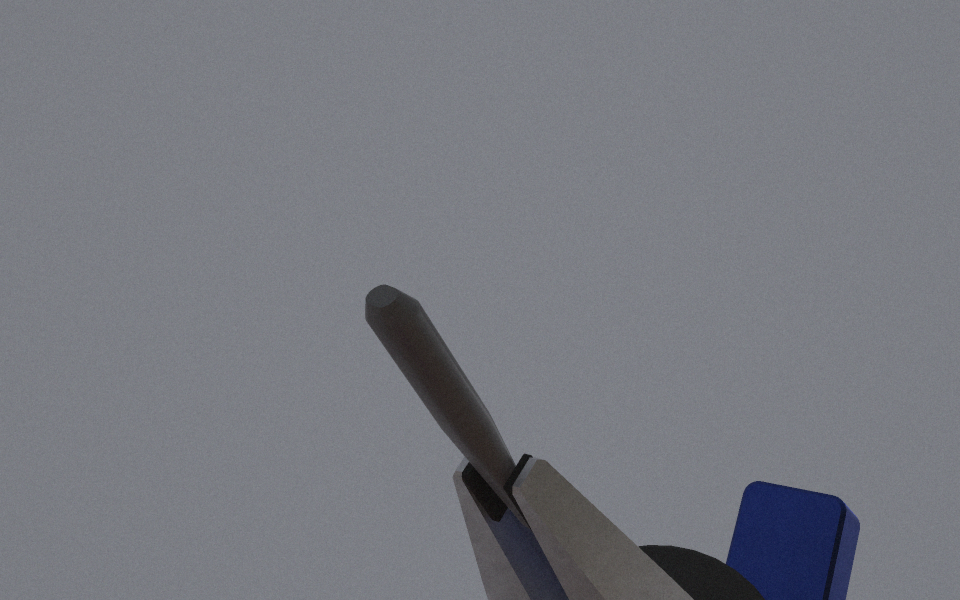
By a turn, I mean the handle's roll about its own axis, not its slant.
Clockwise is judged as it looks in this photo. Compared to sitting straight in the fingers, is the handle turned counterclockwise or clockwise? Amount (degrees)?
clockwise, 12 degrees

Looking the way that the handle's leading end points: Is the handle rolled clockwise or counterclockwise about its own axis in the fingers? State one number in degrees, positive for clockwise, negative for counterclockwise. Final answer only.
-12
